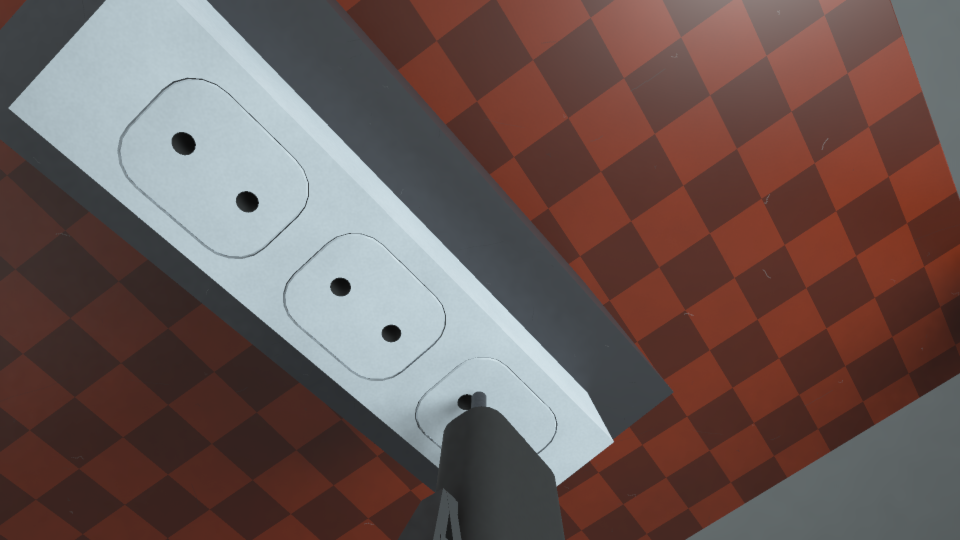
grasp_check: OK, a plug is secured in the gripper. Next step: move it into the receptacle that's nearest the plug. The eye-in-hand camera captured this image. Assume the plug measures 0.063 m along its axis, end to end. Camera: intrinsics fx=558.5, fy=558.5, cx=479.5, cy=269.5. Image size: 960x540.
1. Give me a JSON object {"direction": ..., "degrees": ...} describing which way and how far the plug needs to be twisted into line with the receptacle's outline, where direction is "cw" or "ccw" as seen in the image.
{"direction": "ccw", "degrees": 3.5}

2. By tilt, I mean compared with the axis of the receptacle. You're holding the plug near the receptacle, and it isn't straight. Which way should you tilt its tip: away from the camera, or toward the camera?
toward

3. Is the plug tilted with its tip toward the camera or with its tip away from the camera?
It's tilted 1.7° with its tip away from the camera.

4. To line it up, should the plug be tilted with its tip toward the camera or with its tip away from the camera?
Tilt it 1.7° with its tip toward the camera.

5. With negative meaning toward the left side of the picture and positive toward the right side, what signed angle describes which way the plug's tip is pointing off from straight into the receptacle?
+7.4°

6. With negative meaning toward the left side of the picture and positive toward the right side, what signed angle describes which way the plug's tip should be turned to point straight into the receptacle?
-7.4°

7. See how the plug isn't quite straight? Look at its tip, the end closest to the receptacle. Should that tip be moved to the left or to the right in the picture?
Left

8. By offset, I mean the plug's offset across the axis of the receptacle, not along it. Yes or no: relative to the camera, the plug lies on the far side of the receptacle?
No

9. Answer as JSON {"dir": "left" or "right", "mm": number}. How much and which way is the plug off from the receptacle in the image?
{"dir": "right", "mm": 3.4}

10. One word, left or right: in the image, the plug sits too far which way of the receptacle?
right

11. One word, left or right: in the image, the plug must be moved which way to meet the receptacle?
left
